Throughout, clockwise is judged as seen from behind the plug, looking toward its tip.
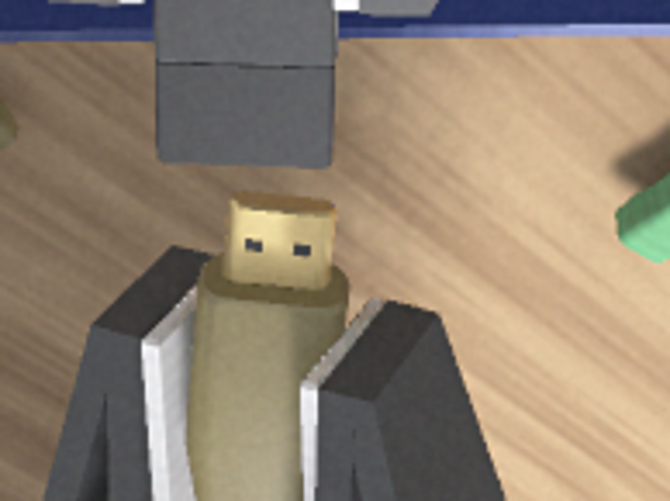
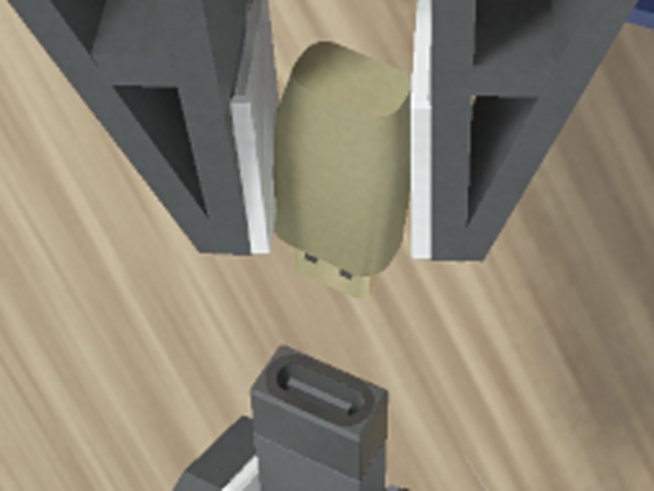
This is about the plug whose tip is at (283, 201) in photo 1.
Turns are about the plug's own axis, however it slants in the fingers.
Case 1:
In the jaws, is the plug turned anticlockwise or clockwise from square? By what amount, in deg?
23° clockwise
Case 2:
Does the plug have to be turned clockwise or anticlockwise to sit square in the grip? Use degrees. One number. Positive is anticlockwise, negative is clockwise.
23
